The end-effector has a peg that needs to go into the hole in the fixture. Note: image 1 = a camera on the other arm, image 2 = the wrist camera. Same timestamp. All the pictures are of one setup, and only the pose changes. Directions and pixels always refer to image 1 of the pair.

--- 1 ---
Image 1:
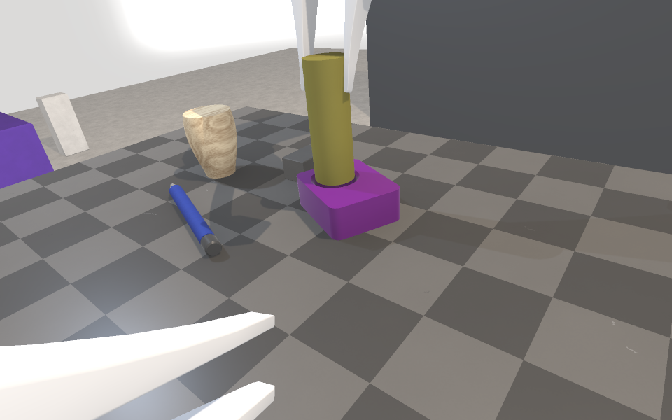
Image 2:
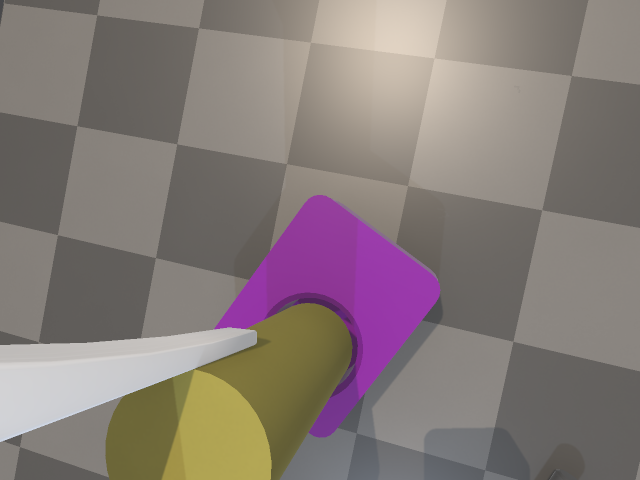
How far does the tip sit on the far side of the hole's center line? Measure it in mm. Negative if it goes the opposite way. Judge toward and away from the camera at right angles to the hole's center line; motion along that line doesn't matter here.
0
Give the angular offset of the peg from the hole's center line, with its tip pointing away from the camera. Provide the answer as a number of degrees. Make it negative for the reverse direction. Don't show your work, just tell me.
0
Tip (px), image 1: (335, 176)
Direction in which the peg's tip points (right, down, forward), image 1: [0.08, 0.87, 0.49]

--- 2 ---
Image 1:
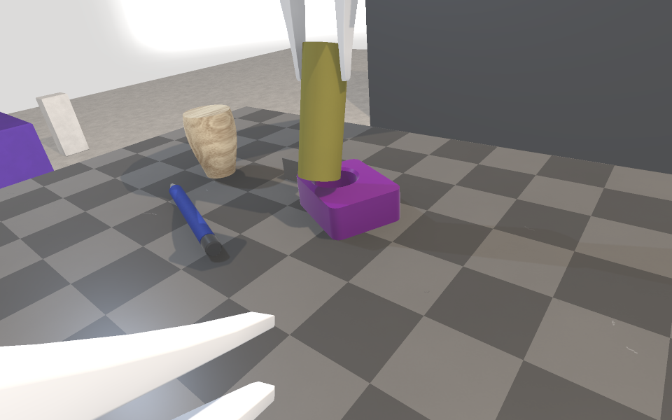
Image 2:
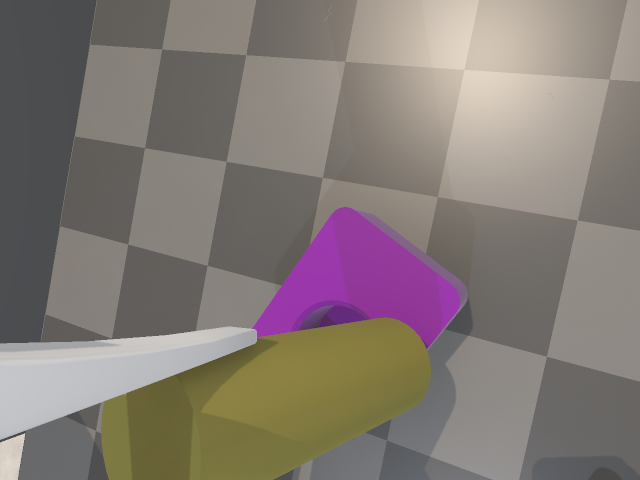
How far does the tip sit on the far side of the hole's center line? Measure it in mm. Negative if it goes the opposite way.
-19
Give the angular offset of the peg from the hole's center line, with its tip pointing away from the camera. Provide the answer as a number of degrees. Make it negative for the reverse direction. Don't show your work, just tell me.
-12
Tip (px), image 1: (319, 176)
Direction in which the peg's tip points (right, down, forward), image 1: [-0.06, 0.95, 0.30]

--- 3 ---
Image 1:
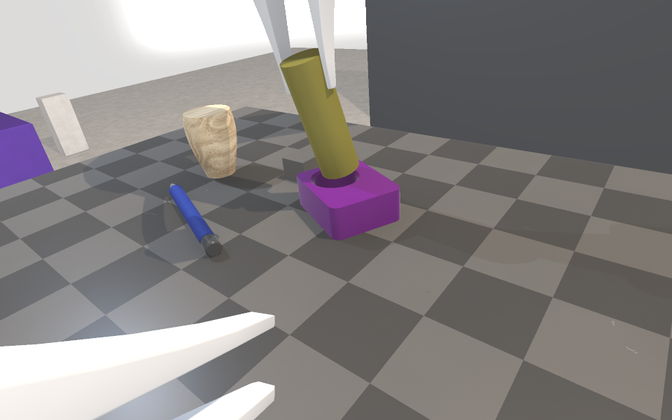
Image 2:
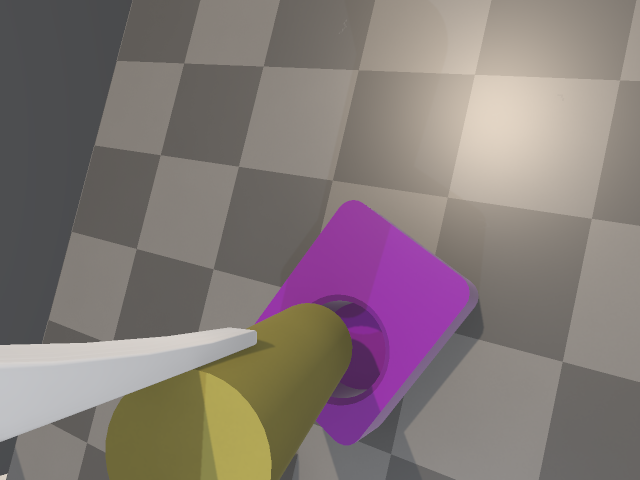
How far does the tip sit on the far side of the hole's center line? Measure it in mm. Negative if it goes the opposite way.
7
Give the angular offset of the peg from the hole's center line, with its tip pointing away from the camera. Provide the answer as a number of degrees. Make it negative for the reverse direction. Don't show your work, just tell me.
7
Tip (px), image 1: (340, 167)
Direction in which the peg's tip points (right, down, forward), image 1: [0.30, 0.77, 0.57]

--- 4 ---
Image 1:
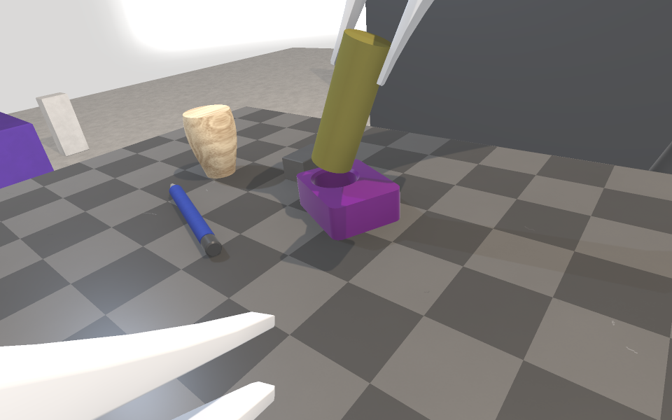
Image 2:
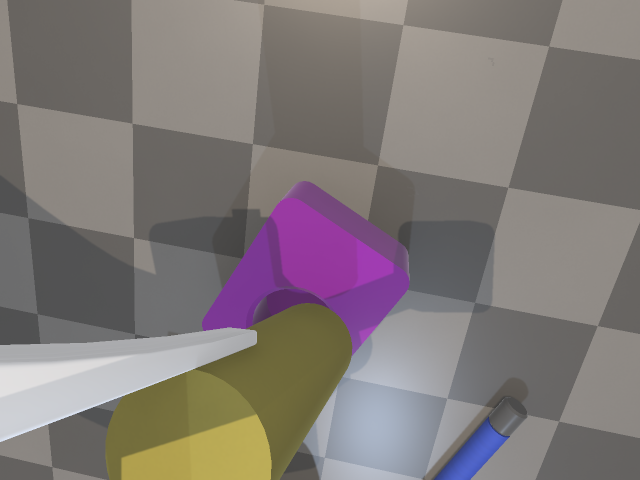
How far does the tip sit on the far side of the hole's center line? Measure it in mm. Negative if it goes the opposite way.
-10
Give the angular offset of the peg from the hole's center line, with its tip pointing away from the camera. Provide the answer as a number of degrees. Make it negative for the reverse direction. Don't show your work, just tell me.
8
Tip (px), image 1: (331, 161)
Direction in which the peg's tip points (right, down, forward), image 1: [-0.26, 0.78, 0.57]

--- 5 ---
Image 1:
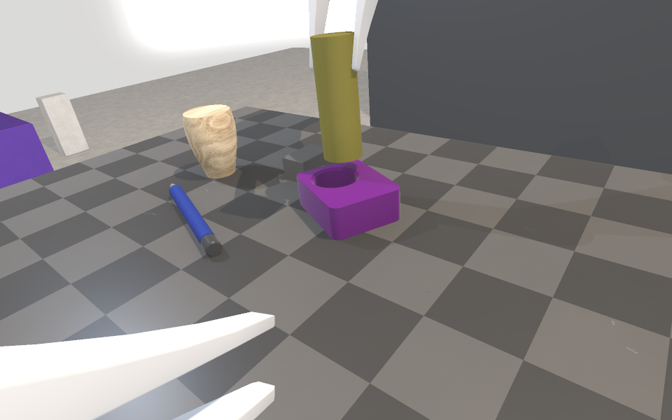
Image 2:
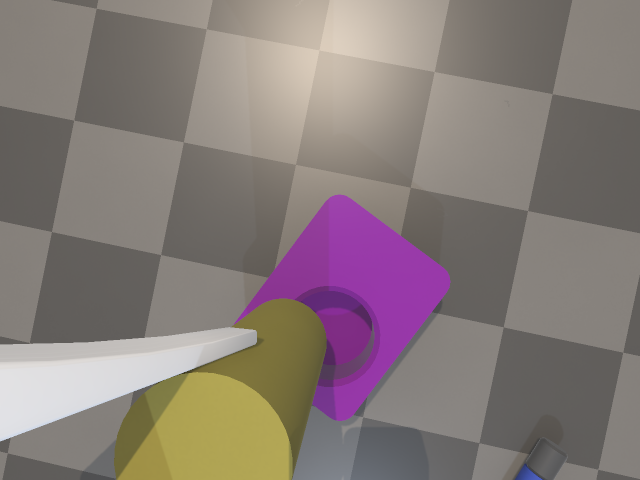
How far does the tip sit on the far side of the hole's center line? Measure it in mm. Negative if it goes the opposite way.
13
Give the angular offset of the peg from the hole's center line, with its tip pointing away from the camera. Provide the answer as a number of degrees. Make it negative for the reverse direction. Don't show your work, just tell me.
-1
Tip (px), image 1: (343, 155)
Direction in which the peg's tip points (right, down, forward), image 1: [0.09, 0.88, 0.47]
